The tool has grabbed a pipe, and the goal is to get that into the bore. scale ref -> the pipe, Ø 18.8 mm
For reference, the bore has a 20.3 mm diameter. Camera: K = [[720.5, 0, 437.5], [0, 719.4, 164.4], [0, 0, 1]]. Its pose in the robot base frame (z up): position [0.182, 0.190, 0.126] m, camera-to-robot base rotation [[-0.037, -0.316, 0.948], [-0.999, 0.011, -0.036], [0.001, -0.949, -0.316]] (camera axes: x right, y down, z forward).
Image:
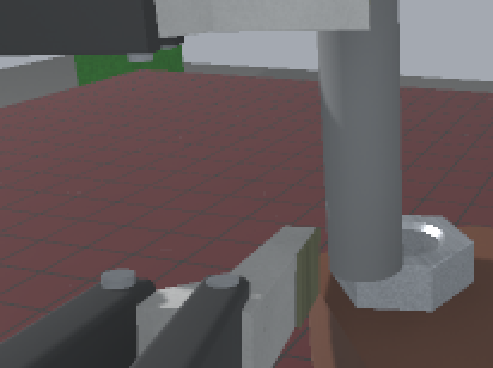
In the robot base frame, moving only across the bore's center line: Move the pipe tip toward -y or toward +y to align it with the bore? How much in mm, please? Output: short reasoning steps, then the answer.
Move to the right ≈ 9.8 mm, along [0.04, -1.00, 0.00]
Move further from the camera ≈ 16.2 mm, along [1.00, 0.04, 0.00]
y: 9.8 × -1.0 + 16.2 × 0.04 = -9.2 mm
Final answer: -y, 9.2 mm
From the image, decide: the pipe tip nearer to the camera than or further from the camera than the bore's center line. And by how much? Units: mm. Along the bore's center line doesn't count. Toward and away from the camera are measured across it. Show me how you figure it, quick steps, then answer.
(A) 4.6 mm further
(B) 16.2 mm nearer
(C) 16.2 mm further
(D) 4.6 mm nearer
Tip at (366, 265), bore at (402, 238)
Gap along the axis ≈ 0.2 mm
Pushed straight in, it lands at (366, 265)
Its miss has a component of 26.1 px nearer to the camera
Scale that way ≈ 1.61 px/mm
Offset = 26.1 / 1.61 = 16.2 mm
Final answer: B
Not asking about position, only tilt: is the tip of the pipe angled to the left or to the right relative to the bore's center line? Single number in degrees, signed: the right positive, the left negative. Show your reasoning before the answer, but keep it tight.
Tip at (366, 265)
50 mm back along its center line: (359, 71)
If it were straight, that would be at (359, 71)
The difference has a component of 0.0 px to the right
At about 4.32 px/mm, that's 0.0 / 4.32 = 0.0 mm
Its upper end leans asin(0.0 / 50) = 0° that way
Final answer: 0
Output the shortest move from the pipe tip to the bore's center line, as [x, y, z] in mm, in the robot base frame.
[16.6, -9.1, 0.0]
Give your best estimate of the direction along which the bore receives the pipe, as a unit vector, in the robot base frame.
[0.00, 0.00, -1.00]
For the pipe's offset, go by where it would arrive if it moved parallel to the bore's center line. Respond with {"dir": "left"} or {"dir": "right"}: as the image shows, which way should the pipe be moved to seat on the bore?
{"dir": "right"}
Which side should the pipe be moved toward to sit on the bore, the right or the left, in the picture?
right
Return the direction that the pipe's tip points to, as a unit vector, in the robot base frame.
[0.00, 0.00, -1.00]
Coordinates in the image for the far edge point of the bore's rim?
(401, 223)
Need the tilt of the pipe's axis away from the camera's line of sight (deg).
64°
